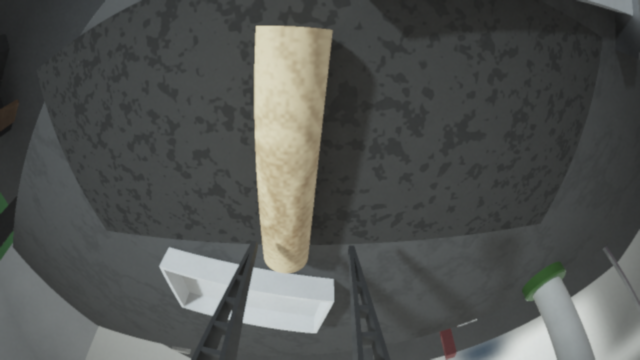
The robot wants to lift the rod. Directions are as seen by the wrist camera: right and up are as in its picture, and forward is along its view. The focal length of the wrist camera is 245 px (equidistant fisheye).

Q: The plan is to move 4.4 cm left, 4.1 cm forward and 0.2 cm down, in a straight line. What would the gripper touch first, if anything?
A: The rod

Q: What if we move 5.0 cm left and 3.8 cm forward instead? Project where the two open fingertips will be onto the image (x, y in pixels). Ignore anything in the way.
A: [209, 228] and [275, 233]

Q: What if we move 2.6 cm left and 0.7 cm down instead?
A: [218, 252] and [303, 260]

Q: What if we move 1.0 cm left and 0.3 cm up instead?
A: [240, 238] and [330, 243]
